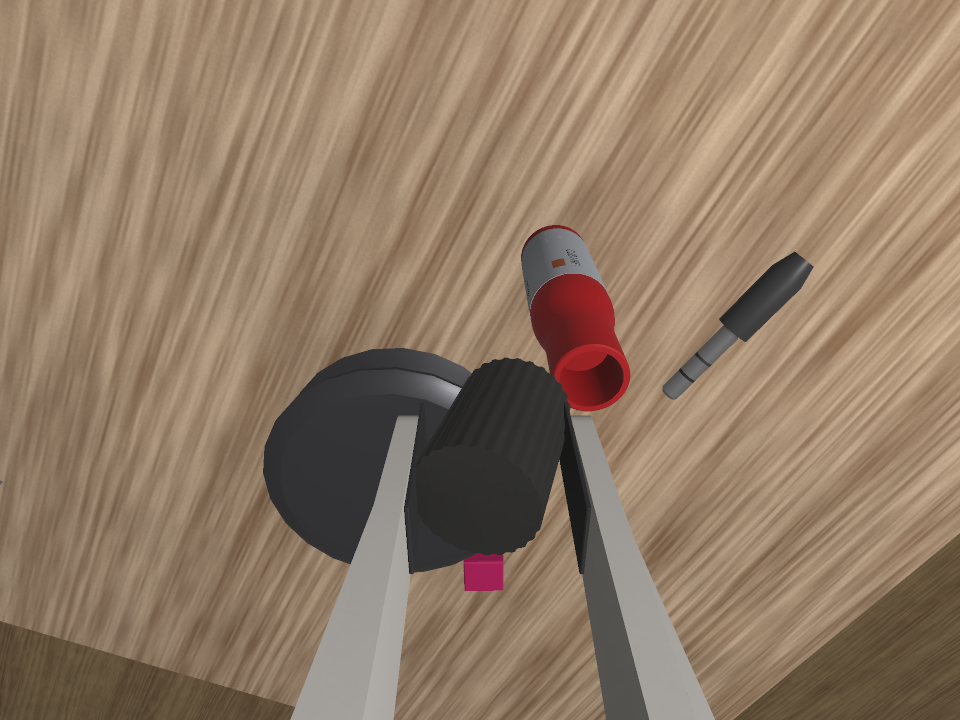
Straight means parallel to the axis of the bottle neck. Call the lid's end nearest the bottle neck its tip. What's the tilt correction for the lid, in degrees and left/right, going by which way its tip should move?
15° left
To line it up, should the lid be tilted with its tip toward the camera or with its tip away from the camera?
Tilt it 4° with its tip toward the camera.
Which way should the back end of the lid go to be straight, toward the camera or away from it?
Away from the camera, by 4°.
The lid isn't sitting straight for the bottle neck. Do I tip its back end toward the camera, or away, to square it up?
Away
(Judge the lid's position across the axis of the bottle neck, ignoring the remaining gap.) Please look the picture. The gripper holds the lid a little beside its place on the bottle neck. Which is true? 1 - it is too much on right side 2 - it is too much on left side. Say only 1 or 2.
2
